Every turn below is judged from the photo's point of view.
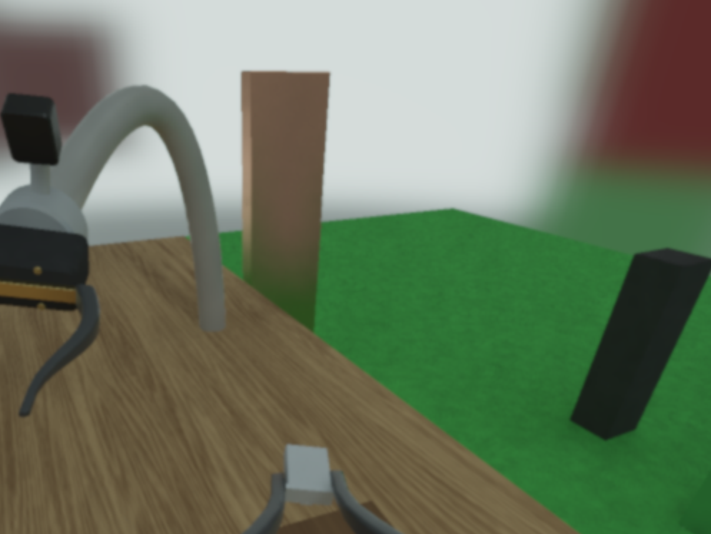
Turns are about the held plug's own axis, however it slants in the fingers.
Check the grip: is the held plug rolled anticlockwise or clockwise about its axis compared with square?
clockwise
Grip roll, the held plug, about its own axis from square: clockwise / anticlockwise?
clockwise
